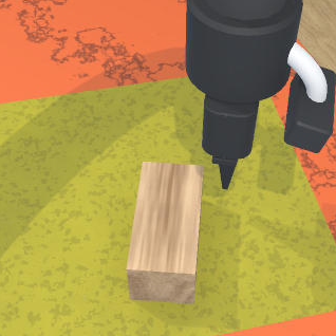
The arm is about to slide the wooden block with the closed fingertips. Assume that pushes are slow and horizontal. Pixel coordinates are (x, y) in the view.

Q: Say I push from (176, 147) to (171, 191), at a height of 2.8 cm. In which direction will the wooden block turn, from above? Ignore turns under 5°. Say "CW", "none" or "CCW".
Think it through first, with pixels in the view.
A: In the view, it goes mostly down.
The center of mass is at (167, 230).
The push's line passes through the center of mass.
Pushing down, through the center of mass, slides it with almost no turn.
Answer: none
